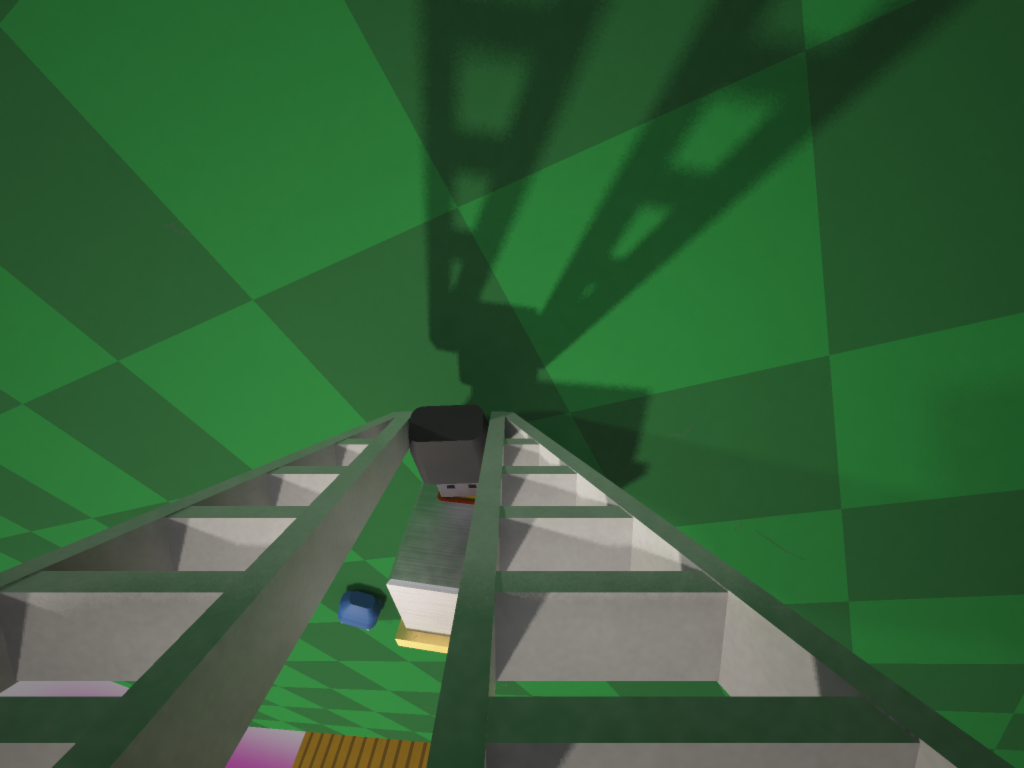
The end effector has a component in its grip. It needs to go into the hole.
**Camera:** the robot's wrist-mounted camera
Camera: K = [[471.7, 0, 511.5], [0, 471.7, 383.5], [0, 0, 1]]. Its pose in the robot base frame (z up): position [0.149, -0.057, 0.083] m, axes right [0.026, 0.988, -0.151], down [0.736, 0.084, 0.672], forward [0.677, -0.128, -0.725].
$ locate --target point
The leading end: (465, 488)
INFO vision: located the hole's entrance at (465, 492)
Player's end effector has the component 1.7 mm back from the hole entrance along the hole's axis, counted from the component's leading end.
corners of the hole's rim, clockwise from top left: (445, 482), (491, 487), (487, 503), (440, 497)
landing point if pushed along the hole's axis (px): (465, 492)
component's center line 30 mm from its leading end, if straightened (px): (452, 406)
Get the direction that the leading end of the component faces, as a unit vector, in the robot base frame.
[0.99, 0.01, -0.15]
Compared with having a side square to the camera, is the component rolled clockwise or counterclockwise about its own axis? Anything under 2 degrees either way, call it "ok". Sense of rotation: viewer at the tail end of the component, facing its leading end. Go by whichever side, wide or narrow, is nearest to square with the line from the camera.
clockwise
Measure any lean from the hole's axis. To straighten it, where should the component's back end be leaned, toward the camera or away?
It should be leaned away from the camera.
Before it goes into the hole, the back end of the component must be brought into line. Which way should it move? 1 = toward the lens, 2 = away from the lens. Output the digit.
2
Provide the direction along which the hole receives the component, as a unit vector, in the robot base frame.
[1.00, 0.00, 0.00]
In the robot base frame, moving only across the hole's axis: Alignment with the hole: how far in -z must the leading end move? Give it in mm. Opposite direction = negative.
0.0
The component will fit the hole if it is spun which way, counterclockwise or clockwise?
clockwise
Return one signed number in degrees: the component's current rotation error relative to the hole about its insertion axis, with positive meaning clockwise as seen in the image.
-9
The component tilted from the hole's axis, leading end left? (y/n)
no
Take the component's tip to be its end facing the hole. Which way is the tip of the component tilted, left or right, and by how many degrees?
Right, 3 degrees
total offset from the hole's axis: 0.1 mm
